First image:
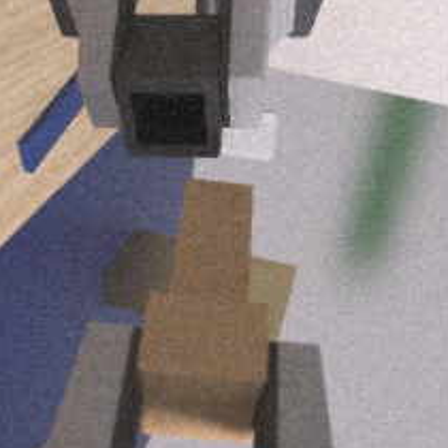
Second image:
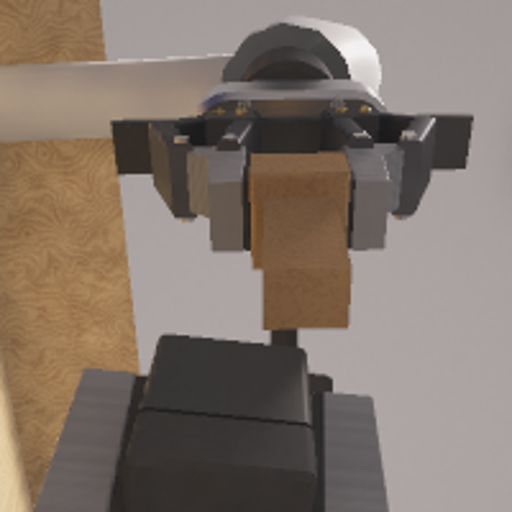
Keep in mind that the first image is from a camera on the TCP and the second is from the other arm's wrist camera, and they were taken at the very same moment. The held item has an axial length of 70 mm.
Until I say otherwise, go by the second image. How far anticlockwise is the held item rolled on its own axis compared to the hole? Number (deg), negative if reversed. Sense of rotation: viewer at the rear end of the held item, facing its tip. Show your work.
Across its tip, its midline runs from [262, 300] to [350, 299]
Matched to the hole, that would run from [262, 295] to [349, 304]
So it's rolled about 7° clockwise
Answer: -7
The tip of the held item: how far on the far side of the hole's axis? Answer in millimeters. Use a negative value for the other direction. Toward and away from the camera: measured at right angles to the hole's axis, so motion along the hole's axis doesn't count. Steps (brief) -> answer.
Tip at [306, 300], hole at [228, 393]
Gap along the axis ≈ 19.3 mm
Pushed straight in, it lands at [310, 342]
Its miss has a component of 51.3 px nearer to the camera
Scale that way ≈ 4.67 px/mm
Offset = 51.3 / 4.67 = 11.0 mm
Answer: -11.0
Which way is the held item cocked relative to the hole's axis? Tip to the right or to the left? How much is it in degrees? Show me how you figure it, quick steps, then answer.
Tip at [306, 300]
50 mm back along its center line: [299, 221]
If it were straight, that would be at [299, 221]
The difference has a component of 0.0 px to the right
At about 3.81 px/mm, that's 0.0 / 3.81 = 0.0 mm
Its rear end leans asin(0.0 / 50) = 0° that way
Answer: 0 degrees
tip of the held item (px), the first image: [218, 202]
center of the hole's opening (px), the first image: [169, 120]
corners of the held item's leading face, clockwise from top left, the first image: [186, 177], [253, 185], [247, 225], [184, 217]
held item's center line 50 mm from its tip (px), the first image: [205, 338]
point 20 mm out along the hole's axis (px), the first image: [161, 162]
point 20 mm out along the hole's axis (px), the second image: [233, 346]
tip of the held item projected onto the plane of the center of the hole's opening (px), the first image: [221, 161]
